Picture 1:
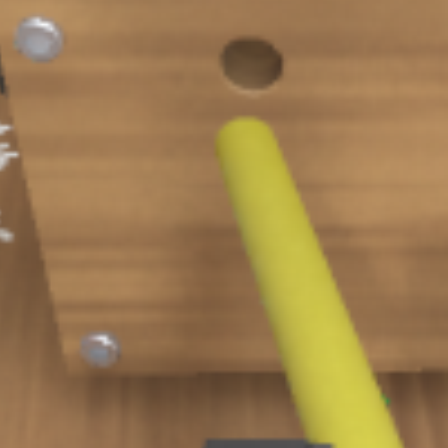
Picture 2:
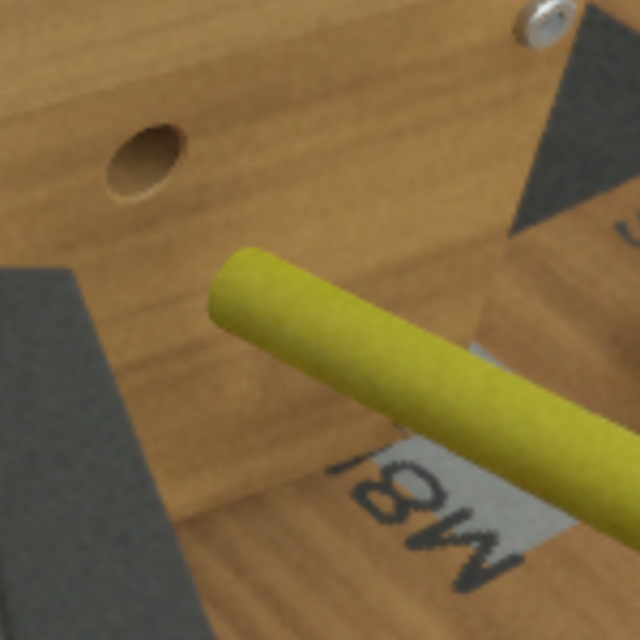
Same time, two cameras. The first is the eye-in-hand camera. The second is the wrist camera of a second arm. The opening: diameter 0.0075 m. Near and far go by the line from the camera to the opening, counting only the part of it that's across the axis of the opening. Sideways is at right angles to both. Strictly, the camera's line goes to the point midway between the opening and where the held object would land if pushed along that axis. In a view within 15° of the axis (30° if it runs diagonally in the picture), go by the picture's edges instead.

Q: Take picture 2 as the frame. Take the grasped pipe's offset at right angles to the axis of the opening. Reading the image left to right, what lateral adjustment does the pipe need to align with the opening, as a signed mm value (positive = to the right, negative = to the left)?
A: +1.5 mm
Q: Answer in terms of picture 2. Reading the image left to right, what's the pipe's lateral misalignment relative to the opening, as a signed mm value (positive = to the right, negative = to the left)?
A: -1.5 mm
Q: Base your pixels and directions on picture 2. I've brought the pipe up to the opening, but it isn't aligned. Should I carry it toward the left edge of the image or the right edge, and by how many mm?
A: The right edge, 1.5 mm
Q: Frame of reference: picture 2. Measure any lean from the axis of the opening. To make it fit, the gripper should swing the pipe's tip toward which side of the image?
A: Right
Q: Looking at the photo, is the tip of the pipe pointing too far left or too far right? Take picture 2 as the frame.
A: It's pointing too far left.
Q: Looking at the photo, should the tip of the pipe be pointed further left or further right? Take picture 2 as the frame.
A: It should be pointed further right.
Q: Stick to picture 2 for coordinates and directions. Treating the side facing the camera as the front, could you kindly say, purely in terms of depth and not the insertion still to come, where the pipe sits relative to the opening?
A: Behind it
